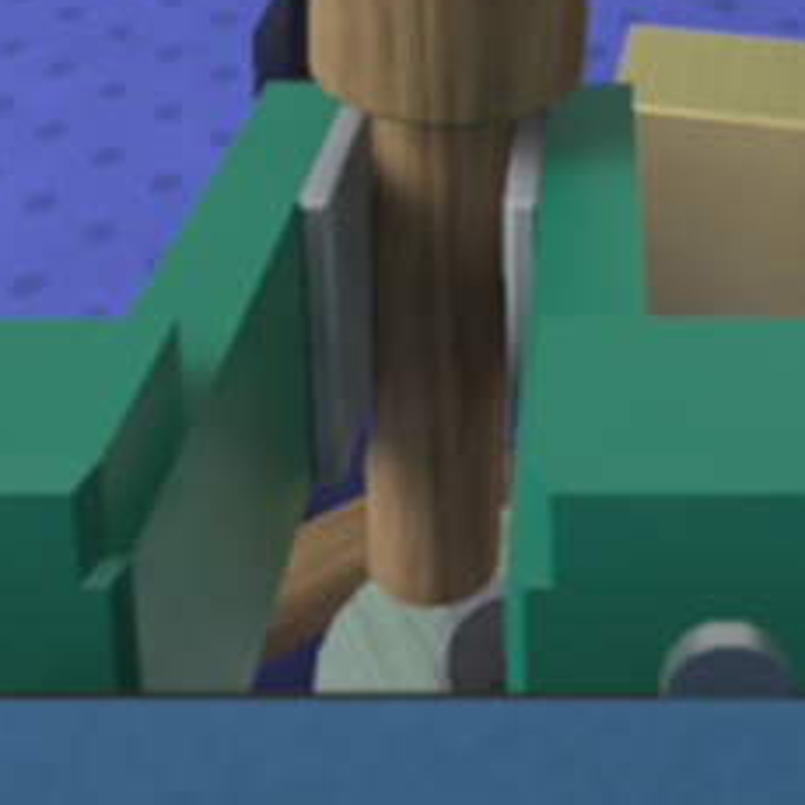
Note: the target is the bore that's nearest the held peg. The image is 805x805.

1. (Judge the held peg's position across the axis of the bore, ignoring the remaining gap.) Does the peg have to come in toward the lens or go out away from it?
out
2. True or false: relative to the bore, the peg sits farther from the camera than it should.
False
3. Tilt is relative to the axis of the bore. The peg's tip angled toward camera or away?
toward
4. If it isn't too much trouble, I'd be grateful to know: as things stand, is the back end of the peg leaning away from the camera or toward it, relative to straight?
Away
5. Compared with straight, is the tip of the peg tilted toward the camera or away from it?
The tip is tilted 9° toward the camera.
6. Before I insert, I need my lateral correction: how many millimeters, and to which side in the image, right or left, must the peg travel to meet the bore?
6 mm, right
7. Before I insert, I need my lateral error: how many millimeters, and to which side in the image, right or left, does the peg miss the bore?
6 mm, left
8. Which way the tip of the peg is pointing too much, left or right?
It points too much to the left.
